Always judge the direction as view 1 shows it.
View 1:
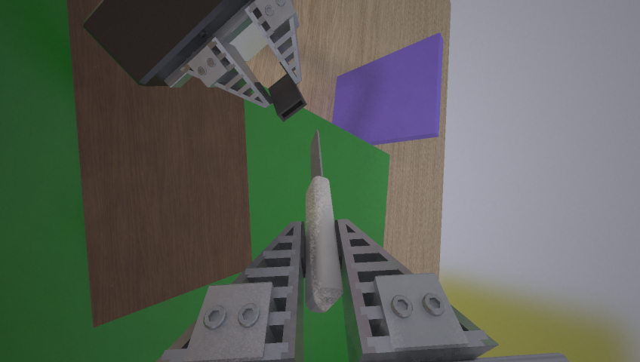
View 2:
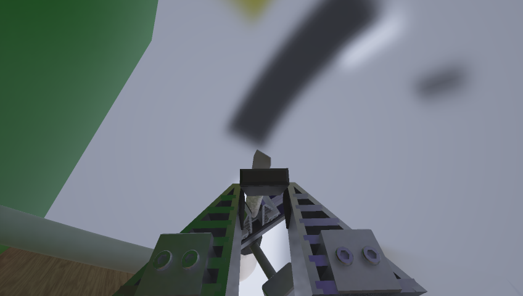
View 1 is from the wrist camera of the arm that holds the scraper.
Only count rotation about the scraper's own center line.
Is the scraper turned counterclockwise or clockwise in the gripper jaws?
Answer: clockwise
